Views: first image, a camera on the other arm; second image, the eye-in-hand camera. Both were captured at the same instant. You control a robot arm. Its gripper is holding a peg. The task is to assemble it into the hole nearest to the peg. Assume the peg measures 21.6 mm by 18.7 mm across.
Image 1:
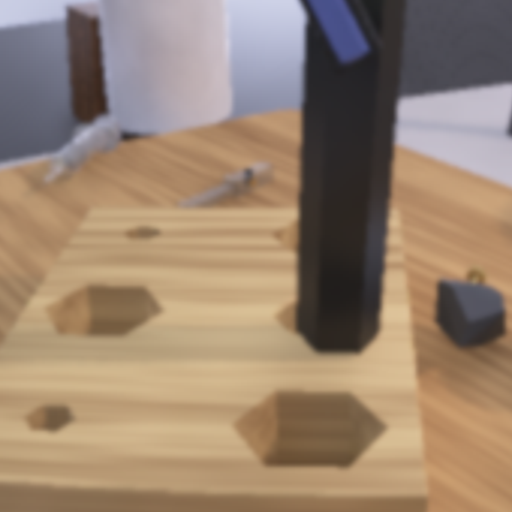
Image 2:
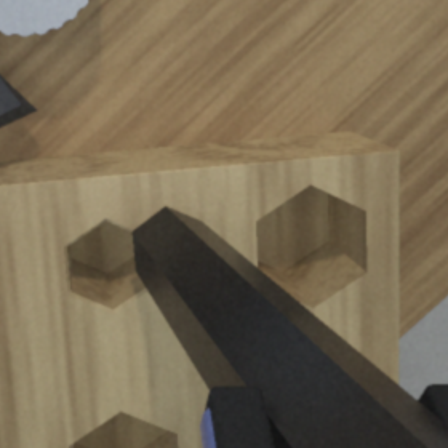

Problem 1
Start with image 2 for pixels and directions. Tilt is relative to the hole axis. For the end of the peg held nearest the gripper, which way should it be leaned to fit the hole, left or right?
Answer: left

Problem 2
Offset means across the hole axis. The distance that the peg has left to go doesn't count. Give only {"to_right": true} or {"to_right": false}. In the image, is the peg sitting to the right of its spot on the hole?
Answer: {"to_right": true}

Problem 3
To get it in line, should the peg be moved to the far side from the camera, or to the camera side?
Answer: To the far side from the camera, 2 mm.

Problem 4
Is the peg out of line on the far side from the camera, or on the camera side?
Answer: On the camera side, 2 mm.
